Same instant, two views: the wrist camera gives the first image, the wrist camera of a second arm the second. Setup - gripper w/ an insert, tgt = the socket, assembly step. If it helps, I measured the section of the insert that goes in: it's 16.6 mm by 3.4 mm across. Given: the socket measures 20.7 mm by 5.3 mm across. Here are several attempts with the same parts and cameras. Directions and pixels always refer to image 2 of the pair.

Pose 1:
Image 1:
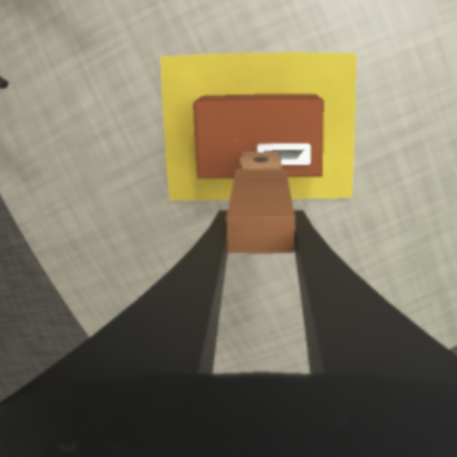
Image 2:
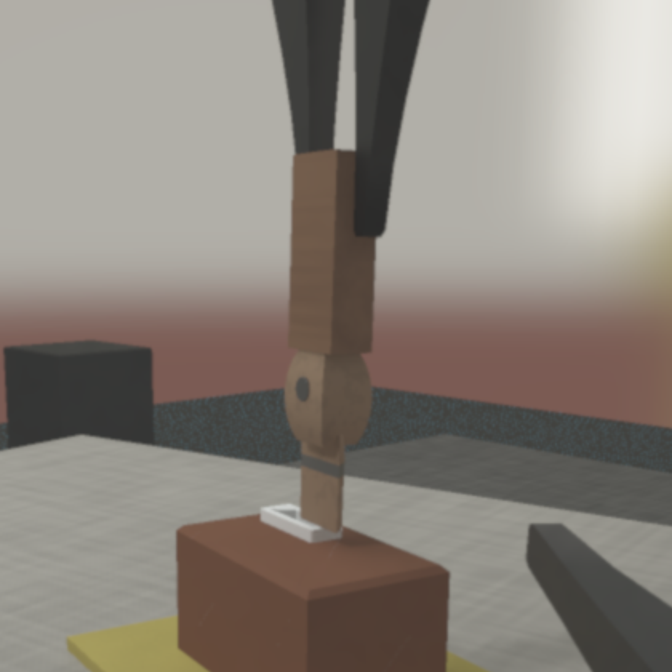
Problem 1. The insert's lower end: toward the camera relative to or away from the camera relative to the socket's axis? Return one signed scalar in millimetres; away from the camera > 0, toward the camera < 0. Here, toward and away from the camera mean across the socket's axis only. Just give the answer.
-9.2
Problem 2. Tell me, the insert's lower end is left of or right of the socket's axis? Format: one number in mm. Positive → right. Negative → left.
5.9

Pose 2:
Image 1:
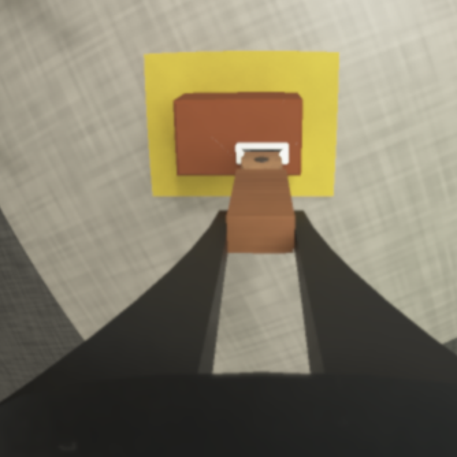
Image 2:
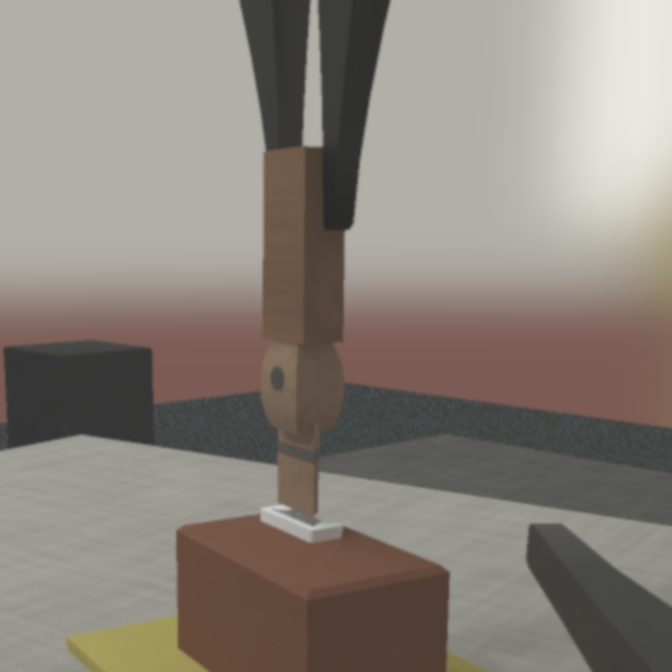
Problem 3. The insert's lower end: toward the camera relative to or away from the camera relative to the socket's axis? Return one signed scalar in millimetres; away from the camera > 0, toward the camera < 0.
-0.2
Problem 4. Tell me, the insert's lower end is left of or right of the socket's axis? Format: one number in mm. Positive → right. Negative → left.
0.1
